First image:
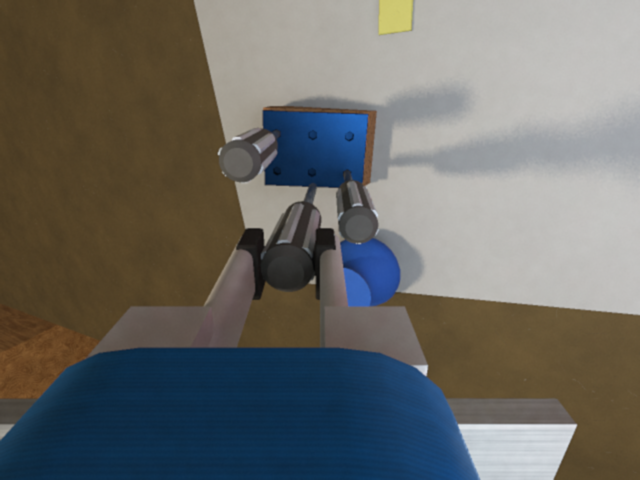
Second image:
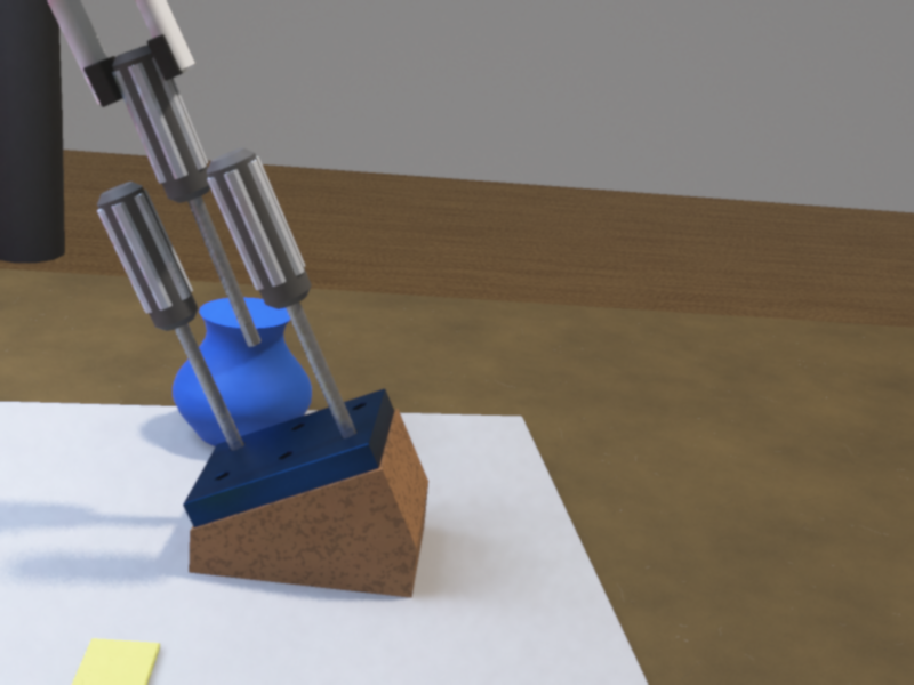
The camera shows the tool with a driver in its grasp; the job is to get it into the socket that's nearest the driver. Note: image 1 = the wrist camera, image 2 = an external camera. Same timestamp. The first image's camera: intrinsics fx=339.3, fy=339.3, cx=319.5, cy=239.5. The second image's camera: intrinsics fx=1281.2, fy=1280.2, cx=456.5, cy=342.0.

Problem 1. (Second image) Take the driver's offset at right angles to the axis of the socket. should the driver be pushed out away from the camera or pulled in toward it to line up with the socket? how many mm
pulled in toward the camera, 2.1 mm
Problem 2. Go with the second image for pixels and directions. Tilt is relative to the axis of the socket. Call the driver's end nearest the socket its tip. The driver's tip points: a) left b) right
a
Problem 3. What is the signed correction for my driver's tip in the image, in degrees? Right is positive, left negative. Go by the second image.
2°
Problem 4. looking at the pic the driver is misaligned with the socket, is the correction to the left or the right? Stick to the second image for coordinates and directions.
to the right
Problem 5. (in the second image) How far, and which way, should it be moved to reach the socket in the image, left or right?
2.0 mm right
